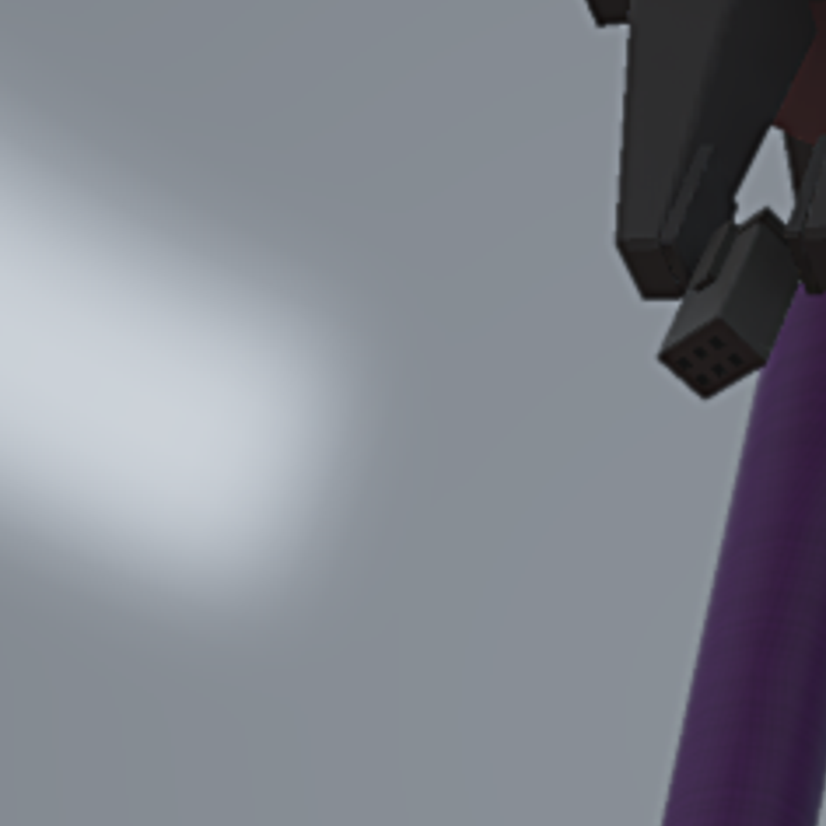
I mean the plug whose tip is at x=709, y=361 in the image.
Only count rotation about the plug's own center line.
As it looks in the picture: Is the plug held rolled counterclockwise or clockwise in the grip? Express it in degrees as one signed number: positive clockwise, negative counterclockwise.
-30
